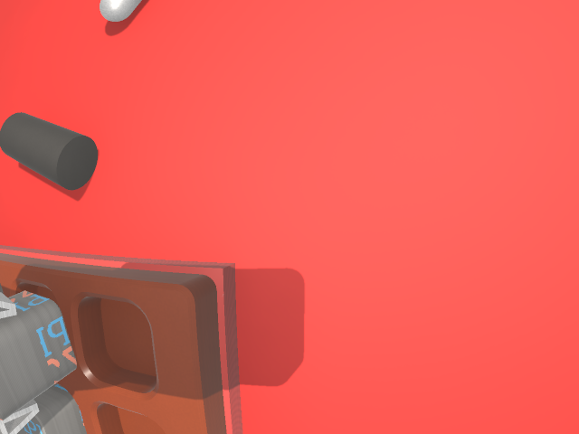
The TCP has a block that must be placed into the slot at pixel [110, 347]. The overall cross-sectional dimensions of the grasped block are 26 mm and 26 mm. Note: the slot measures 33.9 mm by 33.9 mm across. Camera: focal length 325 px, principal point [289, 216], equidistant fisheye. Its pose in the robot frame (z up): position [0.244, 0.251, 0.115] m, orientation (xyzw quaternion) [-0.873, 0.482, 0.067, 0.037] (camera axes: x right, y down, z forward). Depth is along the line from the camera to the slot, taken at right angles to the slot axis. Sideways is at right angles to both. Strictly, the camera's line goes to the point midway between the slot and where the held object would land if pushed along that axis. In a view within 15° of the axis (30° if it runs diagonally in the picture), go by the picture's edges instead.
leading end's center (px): [48, 329]
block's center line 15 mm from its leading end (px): [15, 347]
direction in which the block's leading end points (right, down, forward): [0.25, -0.17, 0.95]
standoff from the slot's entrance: 12.4 mm
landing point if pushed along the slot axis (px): [72, 320]
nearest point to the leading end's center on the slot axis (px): [87, 360]
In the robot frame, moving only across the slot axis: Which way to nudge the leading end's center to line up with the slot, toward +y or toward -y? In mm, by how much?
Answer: 18.9 mm -y
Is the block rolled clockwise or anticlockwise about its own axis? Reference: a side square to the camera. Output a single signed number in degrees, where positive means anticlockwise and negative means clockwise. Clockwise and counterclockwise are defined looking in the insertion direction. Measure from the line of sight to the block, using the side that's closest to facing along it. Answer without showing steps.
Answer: -26
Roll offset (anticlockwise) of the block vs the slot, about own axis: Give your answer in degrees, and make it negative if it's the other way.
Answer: 0
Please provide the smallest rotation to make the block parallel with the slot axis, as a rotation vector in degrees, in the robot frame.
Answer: [-1, 12, 0]
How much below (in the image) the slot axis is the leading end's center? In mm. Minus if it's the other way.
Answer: -14.1
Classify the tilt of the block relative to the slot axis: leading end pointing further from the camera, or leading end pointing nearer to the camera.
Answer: nearer
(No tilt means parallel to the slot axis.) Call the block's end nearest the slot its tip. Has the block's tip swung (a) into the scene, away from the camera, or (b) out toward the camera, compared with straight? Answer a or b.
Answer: b
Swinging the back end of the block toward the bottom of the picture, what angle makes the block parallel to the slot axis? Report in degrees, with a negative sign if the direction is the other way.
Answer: -6
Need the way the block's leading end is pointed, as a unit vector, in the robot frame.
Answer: [0.20, 0.01, -0.98]
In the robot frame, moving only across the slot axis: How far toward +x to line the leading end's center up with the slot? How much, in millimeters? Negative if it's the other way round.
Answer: 3.9
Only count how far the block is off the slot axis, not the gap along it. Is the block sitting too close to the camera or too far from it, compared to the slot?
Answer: Too far
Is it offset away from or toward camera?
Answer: Away
